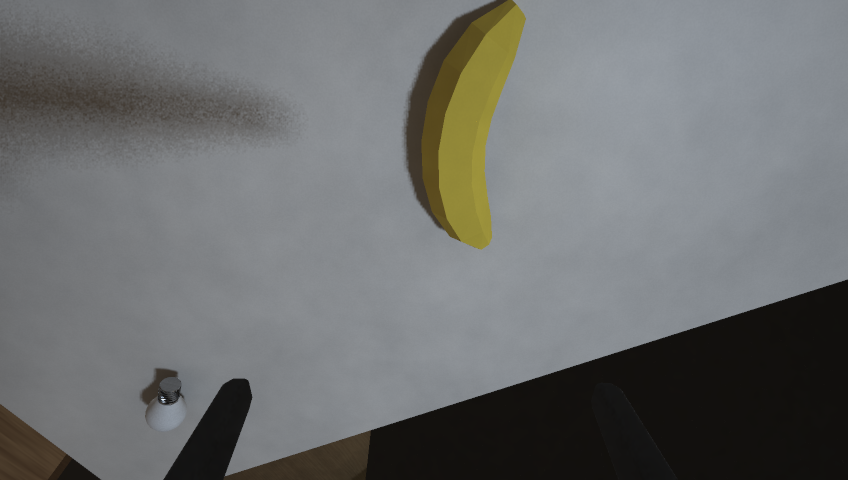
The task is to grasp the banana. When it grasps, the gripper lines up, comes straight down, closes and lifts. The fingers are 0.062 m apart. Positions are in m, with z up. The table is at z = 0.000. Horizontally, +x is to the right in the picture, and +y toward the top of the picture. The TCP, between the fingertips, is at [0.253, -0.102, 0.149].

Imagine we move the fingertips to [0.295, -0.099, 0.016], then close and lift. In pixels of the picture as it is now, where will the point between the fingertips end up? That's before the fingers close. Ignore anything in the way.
[517, 144]

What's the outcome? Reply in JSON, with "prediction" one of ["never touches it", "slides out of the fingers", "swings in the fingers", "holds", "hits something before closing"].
{"prediction": "hits something before closing"}
